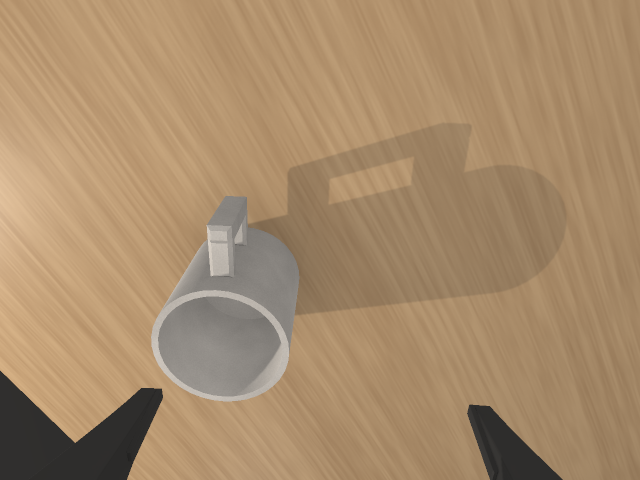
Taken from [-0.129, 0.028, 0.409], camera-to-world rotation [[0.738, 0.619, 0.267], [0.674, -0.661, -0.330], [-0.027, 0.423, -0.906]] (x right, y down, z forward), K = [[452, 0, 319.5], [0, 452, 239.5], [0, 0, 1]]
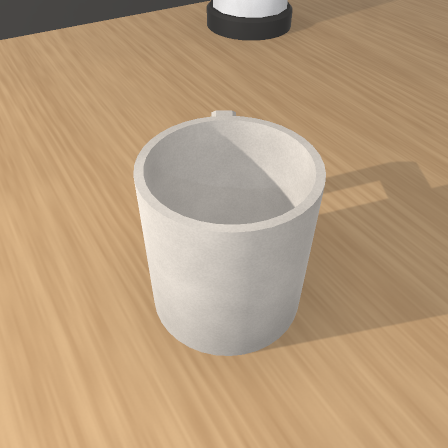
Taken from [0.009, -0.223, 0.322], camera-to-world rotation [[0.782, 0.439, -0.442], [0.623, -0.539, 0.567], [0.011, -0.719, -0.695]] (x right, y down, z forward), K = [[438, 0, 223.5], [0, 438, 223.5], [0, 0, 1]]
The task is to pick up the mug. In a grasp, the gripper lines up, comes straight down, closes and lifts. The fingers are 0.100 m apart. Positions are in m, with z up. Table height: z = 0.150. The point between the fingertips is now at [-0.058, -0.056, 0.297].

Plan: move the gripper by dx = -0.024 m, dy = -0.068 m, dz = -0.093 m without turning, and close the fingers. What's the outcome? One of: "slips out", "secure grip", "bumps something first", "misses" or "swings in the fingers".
secure grip
